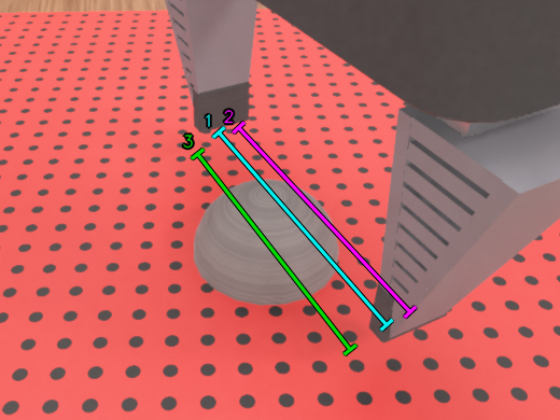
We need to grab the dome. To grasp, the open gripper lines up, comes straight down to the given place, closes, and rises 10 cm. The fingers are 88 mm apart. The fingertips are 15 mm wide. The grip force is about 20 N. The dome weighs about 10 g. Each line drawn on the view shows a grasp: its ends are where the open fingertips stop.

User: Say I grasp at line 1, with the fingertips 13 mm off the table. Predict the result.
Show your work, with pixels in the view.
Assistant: Open fingertips: [218, 132] and [386, 324]
Way in: clear.
The fingers overlap it by 7 mm from their tips.
They meet a corner or a slope.
That's too steep for friction to hold.
Answer: It slips out of the fingers as they lift.
